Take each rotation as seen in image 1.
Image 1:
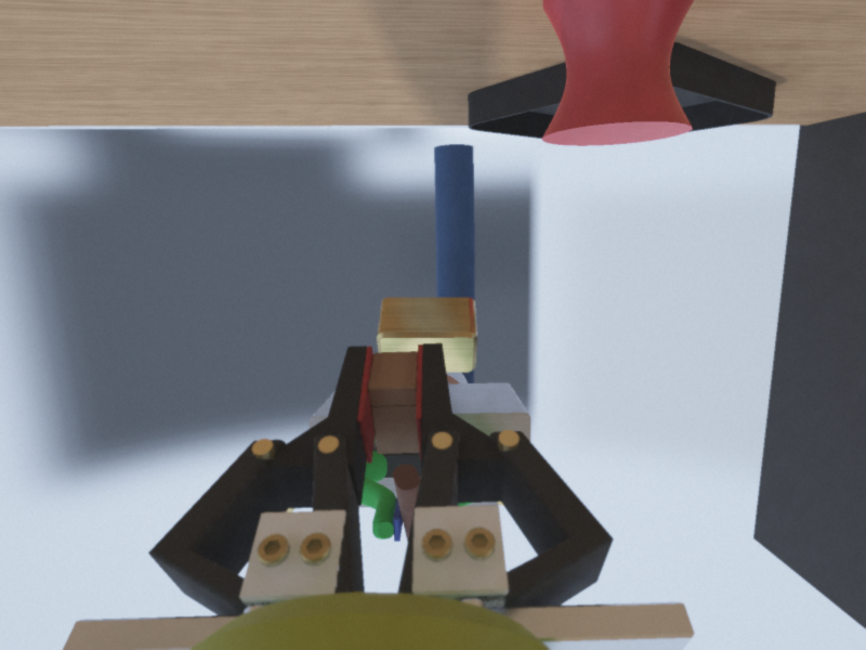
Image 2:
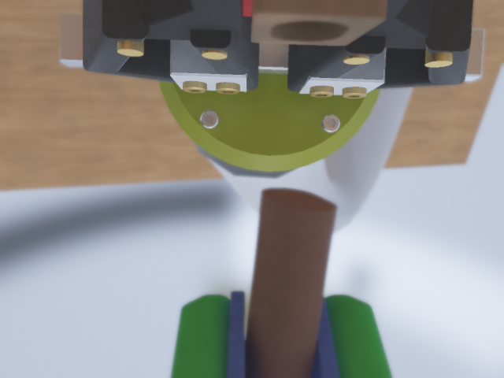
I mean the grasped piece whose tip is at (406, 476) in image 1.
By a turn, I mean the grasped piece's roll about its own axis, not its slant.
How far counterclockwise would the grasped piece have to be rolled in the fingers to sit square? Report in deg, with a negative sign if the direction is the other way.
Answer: -22.3
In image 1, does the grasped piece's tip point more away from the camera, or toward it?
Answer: toward
